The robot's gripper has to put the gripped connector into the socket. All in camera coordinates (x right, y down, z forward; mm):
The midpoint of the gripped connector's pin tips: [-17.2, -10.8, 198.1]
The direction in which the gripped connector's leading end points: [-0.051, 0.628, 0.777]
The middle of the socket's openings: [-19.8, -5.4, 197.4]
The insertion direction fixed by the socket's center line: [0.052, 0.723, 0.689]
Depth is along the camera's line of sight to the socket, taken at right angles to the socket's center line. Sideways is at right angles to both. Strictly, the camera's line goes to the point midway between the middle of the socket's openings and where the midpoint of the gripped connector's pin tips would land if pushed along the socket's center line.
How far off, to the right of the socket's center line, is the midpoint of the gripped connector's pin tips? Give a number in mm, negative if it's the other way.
3.4
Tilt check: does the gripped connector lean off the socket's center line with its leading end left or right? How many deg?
Left, 4.6°
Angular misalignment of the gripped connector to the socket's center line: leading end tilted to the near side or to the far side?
Far side
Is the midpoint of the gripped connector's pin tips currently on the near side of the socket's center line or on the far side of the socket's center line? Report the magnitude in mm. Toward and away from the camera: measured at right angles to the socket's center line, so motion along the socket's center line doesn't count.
Far side, 3.7 mm
